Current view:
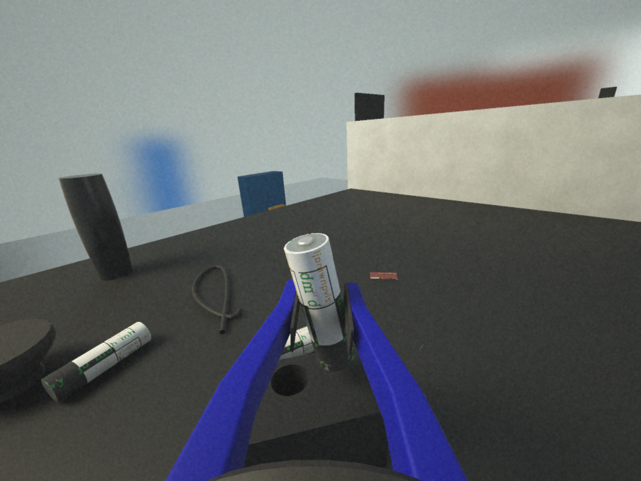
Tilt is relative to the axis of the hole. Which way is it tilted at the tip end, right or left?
right
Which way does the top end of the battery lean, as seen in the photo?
Left
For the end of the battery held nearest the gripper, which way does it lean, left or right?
left
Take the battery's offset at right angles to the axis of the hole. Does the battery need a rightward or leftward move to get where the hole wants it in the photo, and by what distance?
Leftward, 26.7 mm
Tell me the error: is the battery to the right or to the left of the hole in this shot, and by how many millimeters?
To the right, 26.7 millimeters
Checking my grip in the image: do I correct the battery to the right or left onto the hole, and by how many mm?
Left, 26.7 mm
